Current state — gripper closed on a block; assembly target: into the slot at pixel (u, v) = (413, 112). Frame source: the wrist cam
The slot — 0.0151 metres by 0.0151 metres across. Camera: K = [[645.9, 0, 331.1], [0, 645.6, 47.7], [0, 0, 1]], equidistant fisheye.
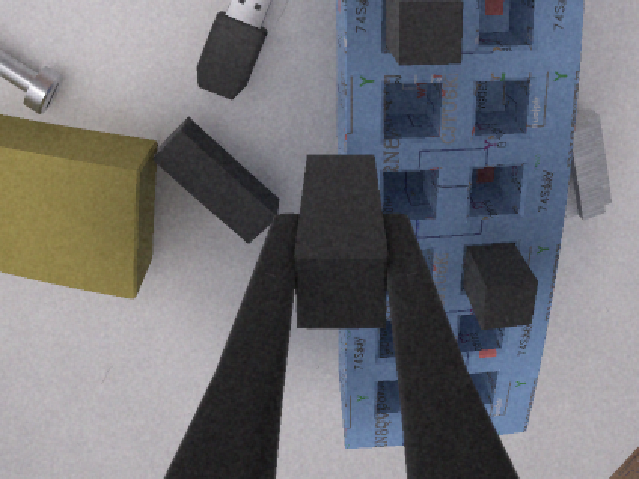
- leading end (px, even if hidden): (340,184)
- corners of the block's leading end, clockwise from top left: (309,155), (372,155), (371,211), (310,211)
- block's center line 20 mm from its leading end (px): (341,227)
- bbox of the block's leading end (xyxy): [309, 155, 372, 211]
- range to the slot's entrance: 17.0 cm
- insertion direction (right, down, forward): [-0.04, -0.20, 0.98]
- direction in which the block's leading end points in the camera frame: [0.01, -0.21, 0.98]
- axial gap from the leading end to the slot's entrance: 30.7 mm
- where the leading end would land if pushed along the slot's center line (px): (334,137)
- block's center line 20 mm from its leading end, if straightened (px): (346,226)
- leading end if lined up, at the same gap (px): (436,153)

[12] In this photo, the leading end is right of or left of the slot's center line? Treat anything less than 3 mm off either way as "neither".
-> left

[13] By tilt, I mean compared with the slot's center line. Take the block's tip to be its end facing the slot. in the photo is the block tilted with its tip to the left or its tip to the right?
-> right
